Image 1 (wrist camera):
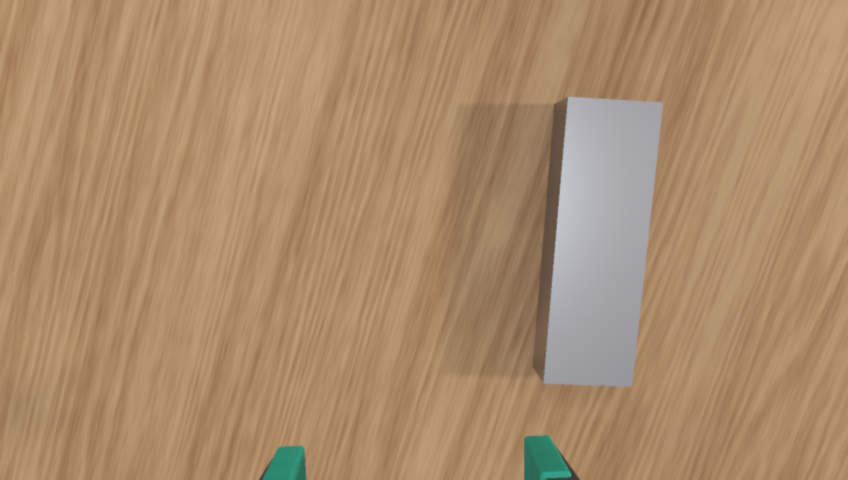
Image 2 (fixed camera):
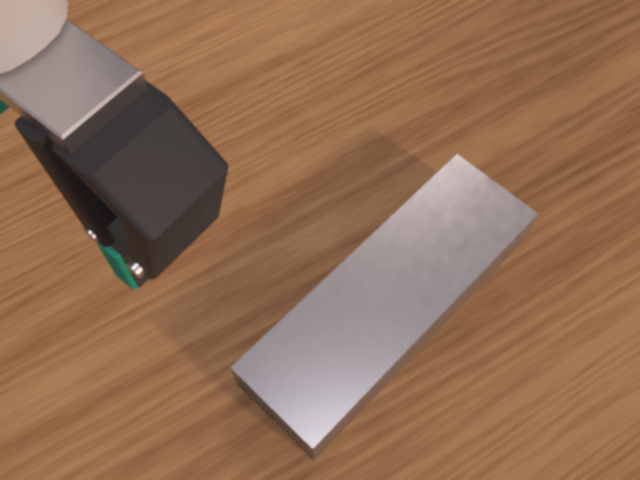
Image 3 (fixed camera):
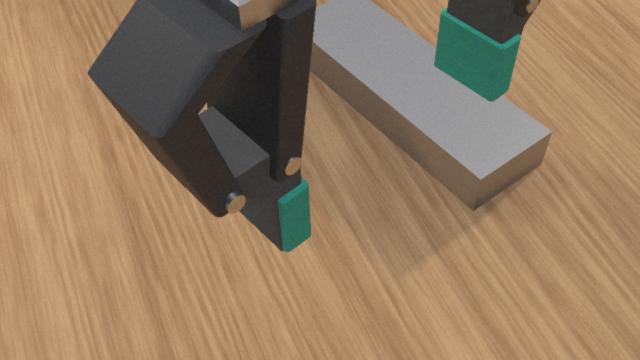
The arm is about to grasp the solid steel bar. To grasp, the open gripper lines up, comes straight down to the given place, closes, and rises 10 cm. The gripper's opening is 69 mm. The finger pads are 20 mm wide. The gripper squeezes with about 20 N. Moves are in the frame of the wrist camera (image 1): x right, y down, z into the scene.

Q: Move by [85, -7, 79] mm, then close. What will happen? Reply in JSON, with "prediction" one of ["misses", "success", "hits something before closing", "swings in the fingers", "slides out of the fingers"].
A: {"prediction": "swings in the fingers"}

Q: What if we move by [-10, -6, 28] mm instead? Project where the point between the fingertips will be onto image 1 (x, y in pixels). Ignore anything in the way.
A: [390, 421]

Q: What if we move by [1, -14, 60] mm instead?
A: [421, 377]

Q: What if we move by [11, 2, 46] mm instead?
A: [443, 425]
